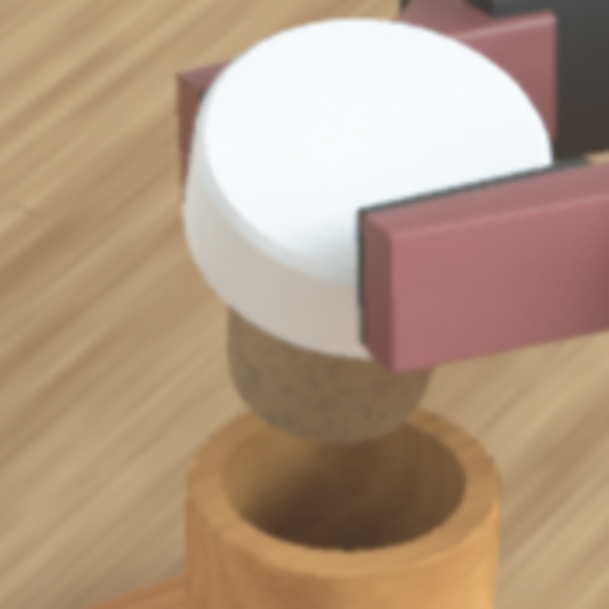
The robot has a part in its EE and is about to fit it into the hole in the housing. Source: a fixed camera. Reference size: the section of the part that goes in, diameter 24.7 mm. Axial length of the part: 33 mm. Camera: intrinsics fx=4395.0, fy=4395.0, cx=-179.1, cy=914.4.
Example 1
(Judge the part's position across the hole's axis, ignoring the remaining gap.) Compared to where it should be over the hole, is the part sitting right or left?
left
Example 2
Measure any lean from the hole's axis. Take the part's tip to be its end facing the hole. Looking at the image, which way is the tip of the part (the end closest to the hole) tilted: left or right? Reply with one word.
left
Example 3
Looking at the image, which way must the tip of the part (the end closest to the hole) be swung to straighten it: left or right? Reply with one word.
right
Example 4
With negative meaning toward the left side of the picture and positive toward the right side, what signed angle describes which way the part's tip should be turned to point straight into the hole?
+6°
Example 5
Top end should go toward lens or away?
away
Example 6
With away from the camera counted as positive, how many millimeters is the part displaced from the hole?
7 mm
